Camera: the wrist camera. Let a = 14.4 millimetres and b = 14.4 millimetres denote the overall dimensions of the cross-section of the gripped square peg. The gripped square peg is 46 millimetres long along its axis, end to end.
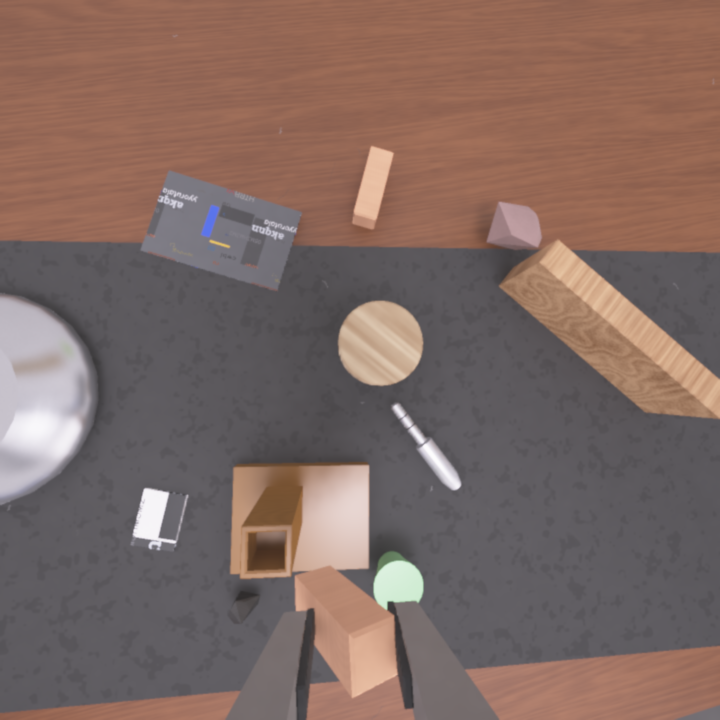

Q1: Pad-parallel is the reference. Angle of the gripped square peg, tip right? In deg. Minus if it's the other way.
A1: -26
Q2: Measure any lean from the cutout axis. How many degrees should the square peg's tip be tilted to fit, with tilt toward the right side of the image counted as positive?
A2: 22°
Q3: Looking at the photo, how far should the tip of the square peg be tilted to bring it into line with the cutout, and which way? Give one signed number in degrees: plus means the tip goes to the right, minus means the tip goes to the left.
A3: 22°
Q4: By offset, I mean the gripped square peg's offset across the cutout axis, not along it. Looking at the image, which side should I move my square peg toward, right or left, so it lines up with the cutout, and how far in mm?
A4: Left, 21.6 mm
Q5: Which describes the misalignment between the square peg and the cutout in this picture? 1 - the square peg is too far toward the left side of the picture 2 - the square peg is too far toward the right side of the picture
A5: 2
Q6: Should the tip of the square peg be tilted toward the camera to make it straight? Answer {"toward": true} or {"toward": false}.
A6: {"toward": true}
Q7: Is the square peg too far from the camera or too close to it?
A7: Too far from the camera, by 4.0 mm.
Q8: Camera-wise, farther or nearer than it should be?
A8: Farther
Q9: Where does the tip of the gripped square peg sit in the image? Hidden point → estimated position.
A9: (312, 590)
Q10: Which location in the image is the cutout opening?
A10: (266, 551)
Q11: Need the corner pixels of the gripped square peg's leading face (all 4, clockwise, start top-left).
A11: (296, 576), (327, 567), (328, 603), (297, 613)
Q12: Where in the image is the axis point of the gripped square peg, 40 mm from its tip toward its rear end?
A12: (365, 645)
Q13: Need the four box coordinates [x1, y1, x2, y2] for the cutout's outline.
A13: [246, 532, 285, 572]
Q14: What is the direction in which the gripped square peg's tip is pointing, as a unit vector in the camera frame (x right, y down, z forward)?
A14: [-0.49, 0.19, 0.85]
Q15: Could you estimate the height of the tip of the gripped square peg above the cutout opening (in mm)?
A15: 12.9 mm
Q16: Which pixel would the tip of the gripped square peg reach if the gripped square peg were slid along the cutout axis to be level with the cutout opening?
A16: (314, 571)
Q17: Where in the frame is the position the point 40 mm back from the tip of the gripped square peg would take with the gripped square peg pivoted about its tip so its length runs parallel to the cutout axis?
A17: (304, 682)
